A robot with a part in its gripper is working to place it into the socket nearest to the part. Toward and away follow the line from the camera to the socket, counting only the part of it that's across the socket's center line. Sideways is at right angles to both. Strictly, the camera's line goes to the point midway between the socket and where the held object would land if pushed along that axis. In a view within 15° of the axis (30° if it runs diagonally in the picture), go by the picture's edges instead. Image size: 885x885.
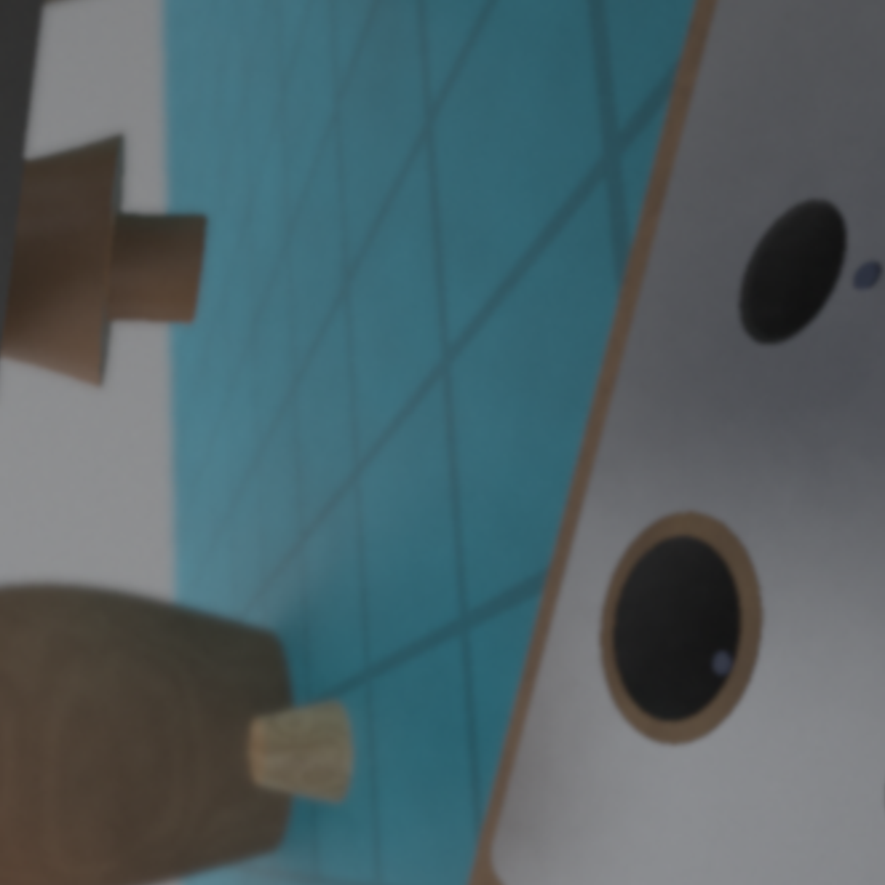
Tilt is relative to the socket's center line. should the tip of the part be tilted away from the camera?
yes

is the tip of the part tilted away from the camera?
no

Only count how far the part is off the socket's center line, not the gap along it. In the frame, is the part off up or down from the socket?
up

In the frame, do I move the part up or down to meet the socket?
down

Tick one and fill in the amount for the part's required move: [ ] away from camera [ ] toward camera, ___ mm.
Toward camera, 3.8 mm

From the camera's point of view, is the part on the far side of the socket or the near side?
The far side

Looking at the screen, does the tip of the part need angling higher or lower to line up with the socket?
Higher
